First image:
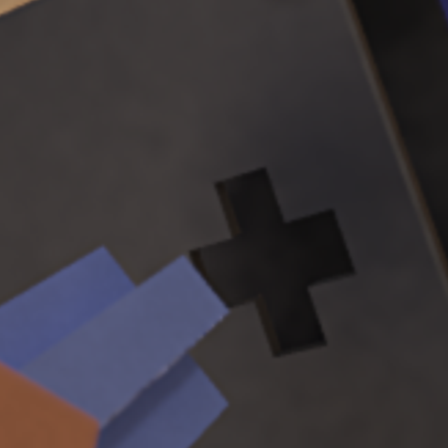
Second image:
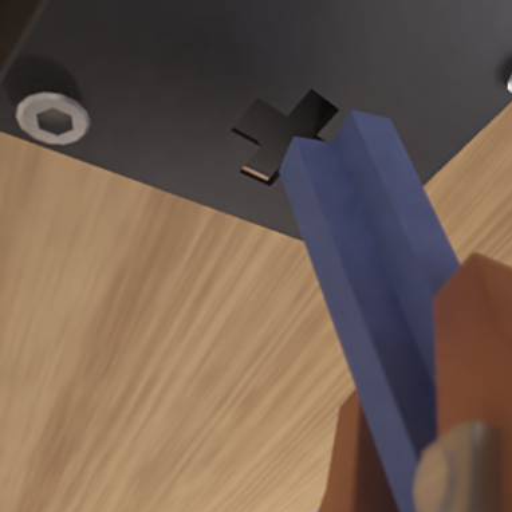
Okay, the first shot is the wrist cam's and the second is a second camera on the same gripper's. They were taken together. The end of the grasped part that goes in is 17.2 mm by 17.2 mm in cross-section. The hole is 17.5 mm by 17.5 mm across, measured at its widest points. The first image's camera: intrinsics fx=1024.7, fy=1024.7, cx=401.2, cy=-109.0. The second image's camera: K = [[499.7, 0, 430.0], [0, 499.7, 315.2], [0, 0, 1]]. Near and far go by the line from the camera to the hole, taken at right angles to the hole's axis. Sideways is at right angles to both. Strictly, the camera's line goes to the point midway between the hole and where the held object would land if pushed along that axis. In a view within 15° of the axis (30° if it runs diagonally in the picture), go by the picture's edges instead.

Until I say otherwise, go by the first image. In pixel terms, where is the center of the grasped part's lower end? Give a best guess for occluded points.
(142, 345)
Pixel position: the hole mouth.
(269, 262)
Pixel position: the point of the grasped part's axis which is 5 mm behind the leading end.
(110, 371)
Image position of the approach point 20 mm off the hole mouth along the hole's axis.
(137, 359)
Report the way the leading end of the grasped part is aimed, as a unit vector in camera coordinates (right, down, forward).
[0.28, 0.00, 0.96]
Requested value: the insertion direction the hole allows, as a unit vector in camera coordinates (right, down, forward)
[0.40, -0.04, 0.92]
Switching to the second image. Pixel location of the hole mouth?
(289, 141)
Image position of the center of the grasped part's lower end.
(344, 162)
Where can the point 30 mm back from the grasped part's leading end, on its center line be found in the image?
(422, 350)
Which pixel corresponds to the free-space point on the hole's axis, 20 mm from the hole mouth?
(341, 232)
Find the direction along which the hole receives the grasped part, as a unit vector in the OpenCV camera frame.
[-0.48, -0.79, 0.40]
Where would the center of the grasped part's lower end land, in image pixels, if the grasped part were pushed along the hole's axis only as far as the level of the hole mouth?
(310, 107)
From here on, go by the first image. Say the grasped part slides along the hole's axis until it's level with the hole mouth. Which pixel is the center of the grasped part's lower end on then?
(221, 288)
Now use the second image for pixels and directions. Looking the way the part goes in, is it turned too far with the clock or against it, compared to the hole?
Against it
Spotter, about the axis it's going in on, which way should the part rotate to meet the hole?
Clockwise
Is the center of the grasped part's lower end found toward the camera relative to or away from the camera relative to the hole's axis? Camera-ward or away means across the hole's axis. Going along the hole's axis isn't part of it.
toward
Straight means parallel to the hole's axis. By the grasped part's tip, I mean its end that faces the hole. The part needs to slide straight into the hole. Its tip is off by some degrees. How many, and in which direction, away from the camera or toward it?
3 degrees, toward the camera.
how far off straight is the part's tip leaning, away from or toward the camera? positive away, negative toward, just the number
-3°
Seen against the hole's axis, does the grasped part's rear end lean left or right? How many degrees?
left, 7 degrees
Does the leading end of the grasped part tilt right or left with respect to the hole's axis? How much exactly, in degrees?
right, 7 degrees
